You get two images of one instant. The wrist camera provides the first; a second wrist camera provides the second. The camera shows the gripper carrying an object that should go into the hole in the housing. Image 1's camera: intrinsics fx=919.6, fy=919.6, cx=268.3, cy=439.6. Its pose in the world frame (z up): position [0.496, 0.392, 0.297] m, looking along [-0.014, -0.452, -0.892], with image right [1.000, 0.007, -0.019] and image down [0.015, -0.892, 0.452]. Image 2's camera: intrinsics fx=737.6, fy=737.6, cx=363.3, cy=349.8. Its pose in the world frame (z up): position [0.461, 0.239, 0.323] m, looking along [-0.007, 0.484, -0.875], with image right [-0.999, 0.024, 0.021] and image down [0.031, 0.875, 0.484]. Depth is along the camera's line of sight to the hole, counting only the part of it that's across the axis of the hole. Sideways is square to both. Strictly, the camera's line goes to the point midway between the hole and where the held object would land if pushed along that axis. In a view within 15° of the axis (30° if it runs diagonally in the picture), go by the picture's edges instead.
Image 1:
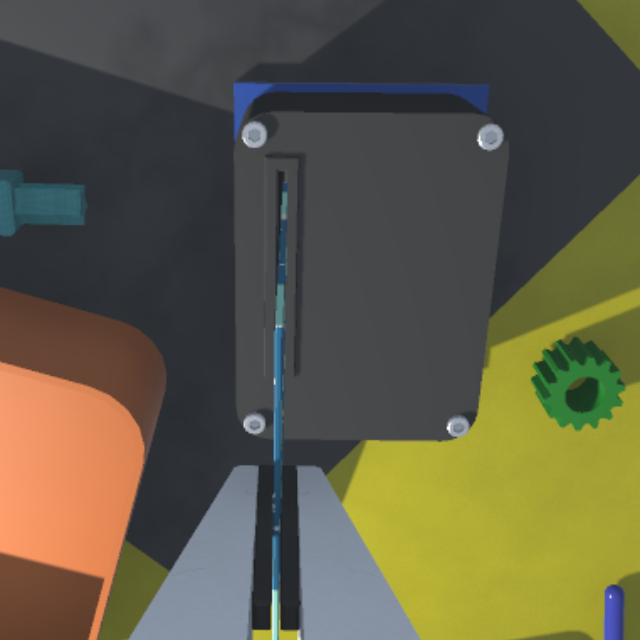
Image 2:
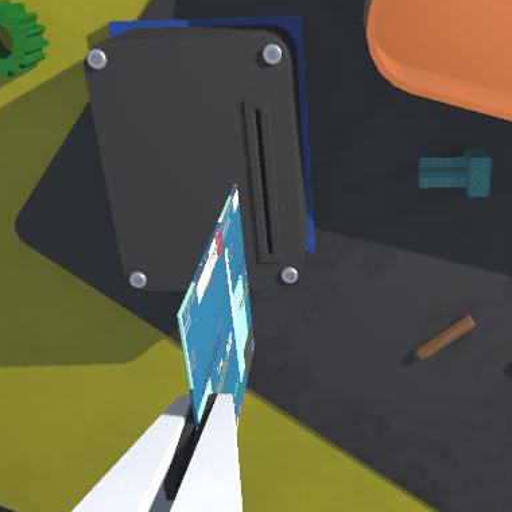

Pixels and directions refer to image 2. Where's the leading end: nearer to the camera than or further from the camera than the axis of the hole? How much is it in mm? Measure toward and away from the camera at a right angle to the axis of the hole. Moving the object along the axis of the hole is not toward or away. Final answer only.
Further, 9.0 mm
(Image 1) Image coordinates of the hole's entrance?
(280, 273)
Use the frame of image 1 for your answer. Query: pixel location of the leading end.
(283, 310)
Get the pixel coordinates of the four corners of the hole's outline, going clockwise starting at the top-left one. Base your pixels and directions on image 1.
(279, 175), (284, 175), (282, 363), (277, 362)
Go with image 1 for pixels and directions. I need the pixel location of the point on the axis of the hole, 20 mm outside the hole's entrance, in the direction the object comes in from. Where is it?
(280, 296)
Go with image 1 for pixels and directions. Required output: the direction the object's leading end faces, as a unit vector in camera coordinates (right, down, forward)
[0.02, -0.45, 0.89]
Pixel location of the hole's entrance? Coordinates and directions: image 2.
(263, 186)
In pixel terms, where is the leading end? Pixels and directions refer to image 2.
(244, 270)
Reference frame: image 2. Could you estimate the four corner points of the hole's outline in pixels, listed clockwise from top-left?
(254, 113), (258, 113), (271, 252), (267, 252)
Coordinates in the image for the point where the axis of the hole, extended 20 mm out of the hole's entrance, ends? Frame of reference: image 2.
(257, 202)
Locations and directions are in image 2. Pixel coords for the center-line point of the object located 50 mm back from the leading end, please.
(222, 348)
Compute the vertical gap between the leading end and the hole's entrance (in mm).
58.5 mm
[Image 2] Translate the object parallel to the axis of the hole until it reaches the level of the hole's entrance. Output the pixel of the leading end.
(263, 210)
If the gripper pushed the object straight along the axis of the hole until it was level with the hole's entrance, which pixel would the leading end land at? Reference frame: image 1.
(284, 239)
